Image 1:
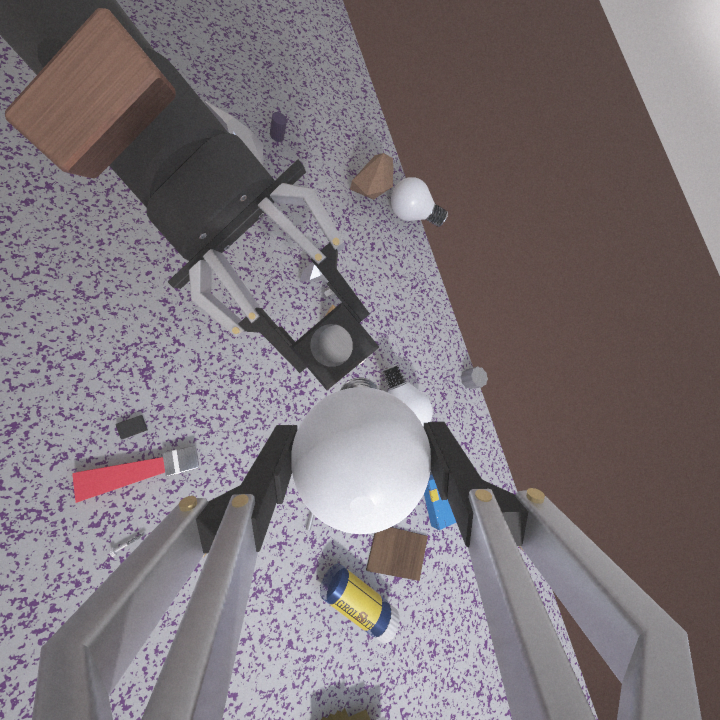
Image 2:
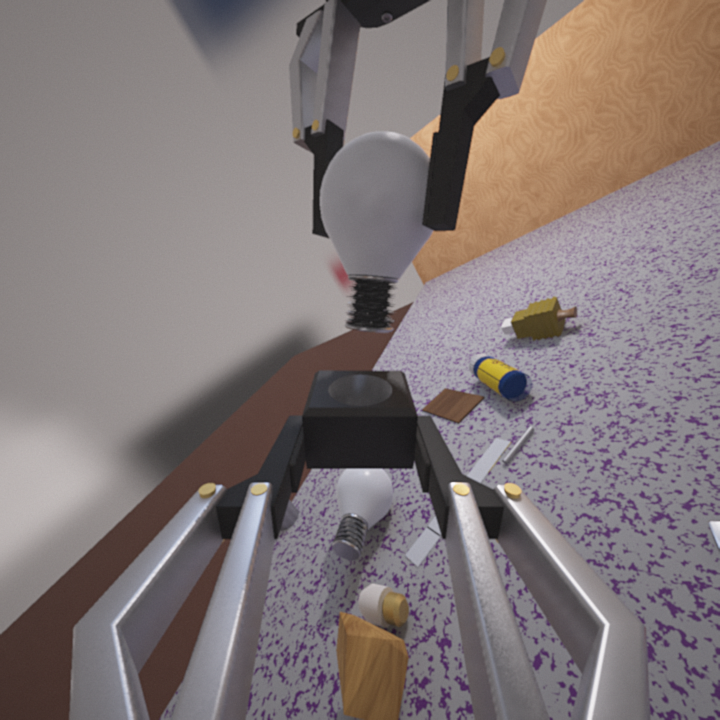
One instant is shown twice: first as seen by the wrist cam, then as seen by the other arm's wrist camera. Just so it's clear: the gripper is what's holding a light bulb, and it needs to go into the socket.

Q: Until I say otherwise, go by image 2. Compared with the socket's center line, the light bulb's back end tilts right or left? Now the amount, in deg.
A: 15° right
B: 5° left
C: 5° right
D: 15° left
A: C
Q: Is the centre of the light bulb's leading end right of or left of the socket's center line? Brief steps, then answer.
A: Leading end at [368, 329], socket at [360, 388]
Gap along the axis ≈ 15.4 mm
Pushed straight in, it lands at [368, 356]
Its miss has a component of 7.8 px right
Scale that way ≈ 2.08 px/mm
Offset = 7.8 / 2.08 = 3.8 mm
=> Right
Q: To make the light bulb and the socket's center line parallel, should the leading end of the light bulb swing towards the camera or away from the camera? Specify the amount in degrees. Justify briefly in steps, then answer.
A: If it were straight, the light bulb would be seen about 72° from end-on
It's seen about 84° from end-on
Its back end leans 84 - 72 = 12° away from the camera, so its leading end points towards the camera
=> Away, 12°
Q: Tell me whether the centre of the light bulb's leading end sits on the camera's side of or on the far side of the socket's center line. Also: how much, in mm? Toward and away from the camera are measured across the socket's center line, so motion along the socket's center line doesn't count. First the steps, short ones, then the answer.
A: Leading end at [368, 329], socket at [360, 388]
Gap along the axis ≈ 15.4 mm
Pushed straight in, it lands at [368, 356]
Its miss has a component of 31.6 px away from the camera
Scale that way ≈ 0.9 px/mm
Offset = 31.6 / 0.9 = 35.1 mm
=> Far side, 35.1 mm
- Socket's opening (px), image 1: [331, 345]
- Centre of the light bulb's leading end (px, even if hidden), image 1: [359, 396]
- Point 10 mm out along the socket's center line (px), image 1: [329, 346]
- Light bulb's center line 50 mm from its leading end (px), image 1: [360, 443]
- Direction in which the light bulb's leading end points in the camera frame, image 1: [-0.01, -0.30, 0.95]
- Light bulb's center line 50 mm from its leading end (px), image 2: [378, 225]
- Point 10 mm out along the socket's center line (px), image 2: [360, 367]
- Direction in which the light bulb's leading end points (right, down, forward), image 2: [-0.08, 0.98, 0.20]
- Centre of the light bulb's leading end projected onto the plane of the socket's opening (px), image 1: [361, 391]
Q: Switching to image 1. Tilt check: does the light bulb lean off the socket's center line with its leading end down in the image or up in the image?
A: Up
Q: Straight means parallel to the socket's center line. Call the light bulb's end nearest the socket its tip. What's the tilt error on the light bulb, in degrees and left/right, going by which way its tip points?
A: 4° left
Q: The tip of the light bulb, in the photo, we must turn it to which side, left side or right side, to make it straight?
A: right
